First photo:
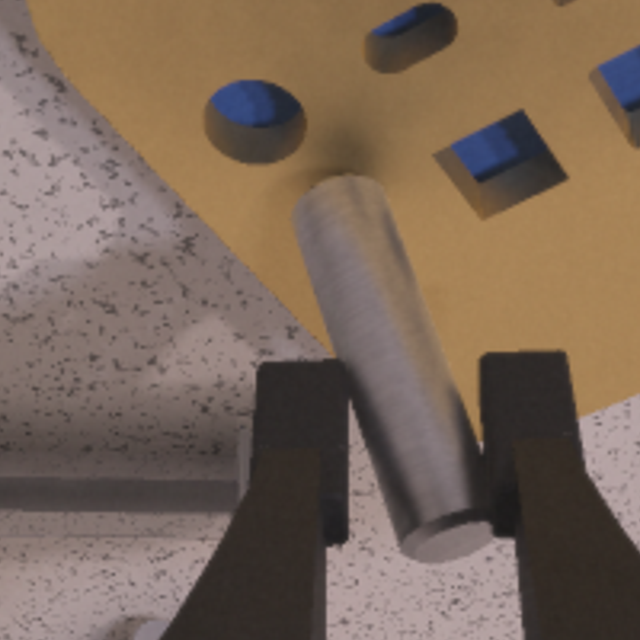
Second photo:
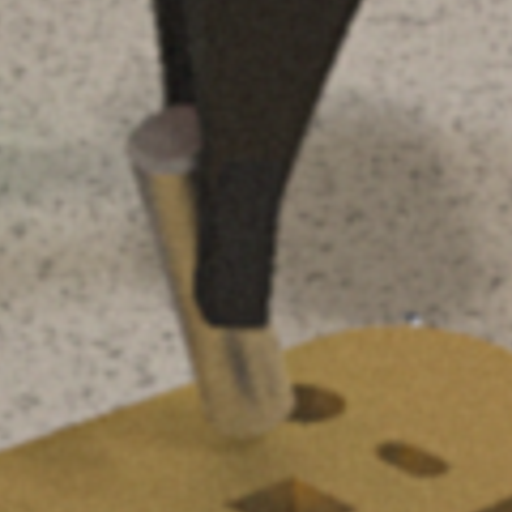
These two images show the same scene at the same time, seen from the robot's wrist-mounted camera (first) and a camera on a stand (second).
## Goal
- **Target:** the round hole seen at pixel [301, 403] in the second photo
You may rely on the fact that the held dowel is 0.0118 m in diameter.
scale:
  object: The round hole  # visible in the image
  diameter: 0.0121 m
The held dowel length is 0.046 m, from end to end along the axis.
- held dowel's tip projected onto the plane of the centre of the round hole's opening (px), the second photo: [250, 437]
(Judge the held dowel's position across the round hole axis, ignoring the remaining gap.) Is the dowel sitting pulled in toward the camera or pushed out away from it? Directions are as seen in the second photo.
Pulled in toward the camera, 10.4 mm.
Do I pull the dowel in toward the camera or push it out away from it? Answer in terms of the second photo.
Push it out away from the camera, 10.4 mm.
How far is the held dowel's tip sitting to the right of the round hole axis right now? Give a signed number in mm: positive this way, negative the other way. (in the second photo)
-6.7
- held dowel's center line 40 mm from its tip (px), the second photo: [183, 171]
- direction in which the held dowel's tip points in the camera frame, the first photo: [-0.30, -0.86, 0.41]
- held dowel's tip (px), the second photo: [250, 410]
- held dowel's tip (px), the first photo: [335, 200]
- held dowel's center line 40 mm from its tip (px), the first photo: [439, 495]
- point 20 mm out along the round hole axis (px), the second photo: [301, 263]
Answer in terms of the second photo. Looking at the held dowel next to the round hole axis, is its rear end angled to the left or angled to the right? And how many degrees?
left, 11°
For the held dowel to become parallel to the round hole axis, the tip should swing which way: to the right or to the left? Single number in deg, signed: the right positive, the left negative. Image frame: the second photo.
-11
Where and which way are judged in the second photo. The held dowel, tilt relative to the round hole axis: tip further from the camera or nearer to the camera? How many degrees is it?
further, 19°
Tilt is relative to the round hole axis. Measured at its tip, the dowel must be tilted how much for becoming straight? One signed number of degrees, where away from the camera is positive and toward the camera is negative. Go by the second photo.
-19°
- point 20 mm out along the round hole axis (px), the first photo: [246, 238]
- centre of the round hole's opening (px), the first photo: [254, 123]
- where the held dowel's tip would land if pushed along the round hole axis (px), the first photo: [335, 179]
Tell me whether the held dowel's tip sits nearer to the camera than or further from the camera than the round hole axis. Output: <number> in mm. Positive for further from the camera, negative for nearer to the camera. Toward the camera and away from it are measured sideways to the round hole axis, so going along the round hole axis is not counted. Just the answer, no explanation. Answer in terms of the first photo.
7.5
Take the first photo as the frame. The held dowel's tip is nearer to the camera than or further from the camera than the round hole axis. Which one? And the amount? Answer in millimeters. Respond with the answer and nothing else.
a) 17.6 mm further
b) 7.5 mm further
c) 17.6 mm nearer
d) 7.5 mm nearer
b
